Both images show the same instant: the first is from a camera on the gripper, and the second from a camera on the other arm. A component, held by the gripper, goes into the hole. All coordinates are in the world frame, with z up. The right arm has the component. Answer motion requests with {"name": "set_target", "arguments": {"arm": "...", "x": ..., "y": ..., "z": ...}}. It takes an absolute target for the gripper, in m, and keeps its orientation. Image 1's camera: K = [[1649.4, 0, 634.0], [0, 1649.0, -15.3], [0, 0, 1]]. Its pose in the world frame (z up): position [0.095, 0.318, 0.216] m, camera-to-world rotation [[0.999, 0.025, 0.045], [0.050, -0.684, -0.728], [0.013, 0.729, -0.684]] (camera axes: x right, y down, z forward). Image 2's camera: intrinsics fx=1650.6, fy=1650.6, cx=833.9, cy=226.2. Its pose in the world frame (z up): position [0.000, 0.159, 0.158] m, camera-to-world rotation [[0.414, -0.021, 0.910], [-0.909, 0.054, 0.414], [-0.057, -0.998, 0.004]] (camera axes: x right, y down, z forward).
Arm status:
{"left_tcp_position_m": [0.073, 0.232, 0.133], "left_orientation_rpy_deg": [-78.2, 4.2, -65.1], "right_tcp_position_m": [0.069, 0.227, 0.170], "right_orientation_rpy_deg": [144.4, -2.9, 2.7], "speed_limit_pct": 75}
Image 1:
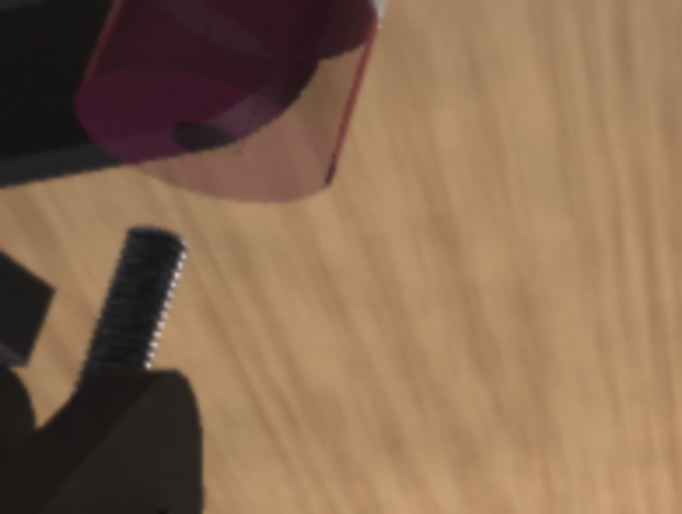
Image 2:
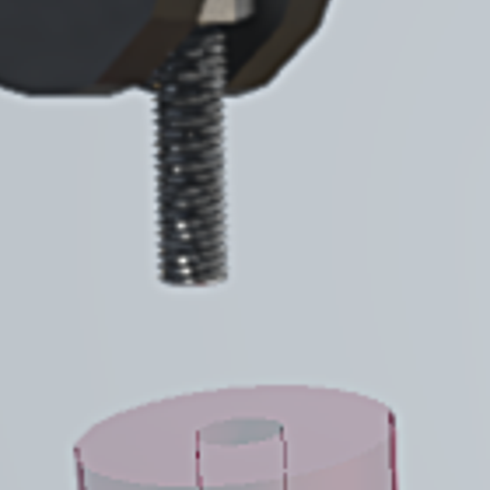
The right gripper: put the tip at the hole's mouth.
{"name": "set_target", "arguments": {"arm": "right", "x": 0.070, "y": 0.225, "z": 0.161}}
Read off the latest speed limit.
75%
